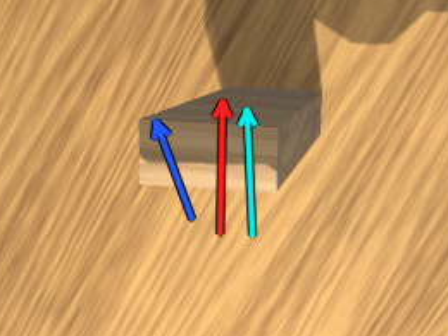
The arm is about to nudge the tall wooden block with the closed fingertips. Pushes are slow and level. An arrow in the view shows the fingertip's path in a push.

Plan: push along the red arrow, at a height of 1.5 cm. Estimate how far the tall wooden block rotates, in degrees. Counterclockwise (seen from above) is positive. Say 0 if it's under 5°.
-47

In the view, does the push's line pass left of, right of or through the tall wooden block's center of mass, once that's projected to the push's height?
Left of it

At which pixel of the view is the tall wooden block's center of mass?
[249, 128]

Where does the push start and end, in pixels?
From [220, 233] to [222, 102]
